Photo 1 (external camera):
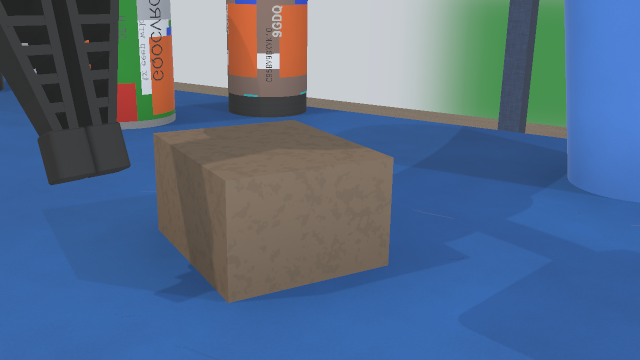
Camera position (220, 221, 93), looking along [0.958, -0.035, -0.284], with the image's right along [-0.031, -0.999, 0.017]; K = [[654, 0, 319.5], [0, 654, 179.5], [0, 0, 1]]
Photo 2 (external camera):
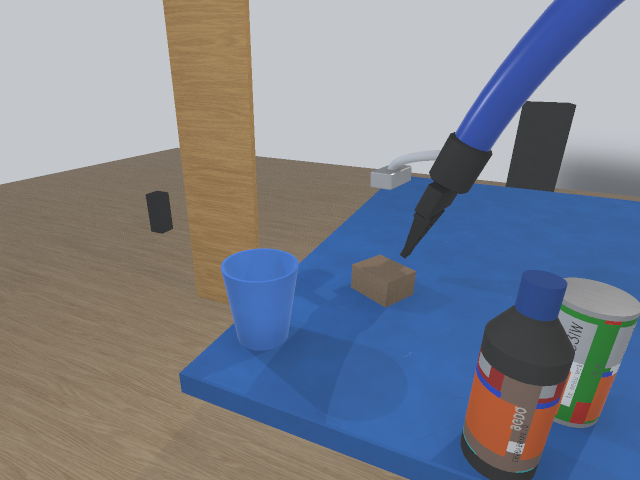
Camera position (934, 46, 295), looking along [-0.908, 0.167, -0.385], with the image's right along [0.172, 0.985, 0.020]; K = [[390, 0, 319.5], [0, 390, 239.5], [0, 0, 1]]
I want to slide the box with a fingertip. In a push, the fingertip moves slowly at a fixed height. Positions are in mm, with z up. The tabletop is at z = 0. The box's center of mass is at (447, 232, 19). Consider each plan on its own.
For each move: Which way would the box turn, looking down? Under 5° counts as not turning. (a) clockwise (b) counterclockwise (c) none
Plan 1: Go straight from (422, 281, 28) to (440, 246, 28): c
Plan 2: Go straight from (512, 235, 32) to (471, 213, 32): a
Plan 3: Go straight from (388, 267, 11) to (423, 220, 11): b
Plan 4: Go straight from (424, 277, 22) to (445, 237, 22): c
